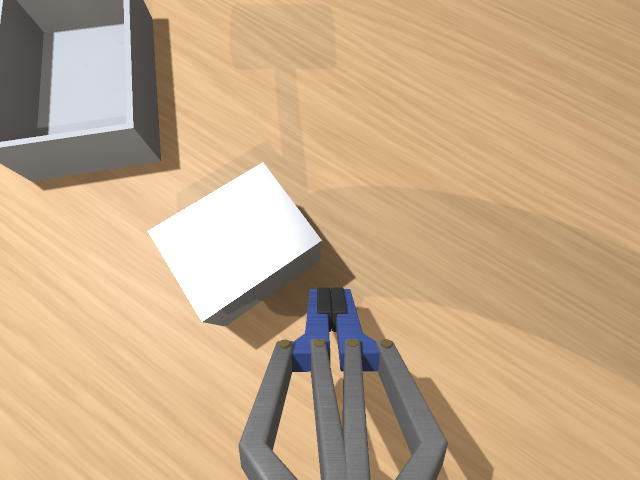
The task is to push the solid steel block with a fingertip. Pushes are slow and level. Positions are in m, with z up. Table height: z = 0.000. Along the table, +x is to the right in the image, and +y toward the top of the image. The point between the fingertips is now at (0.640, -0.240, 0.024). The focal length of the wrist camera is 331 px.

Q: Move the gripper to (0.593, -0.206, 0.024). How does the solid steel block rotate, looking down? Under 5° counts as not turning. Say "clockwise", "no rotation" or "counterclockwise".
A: counterclockwise
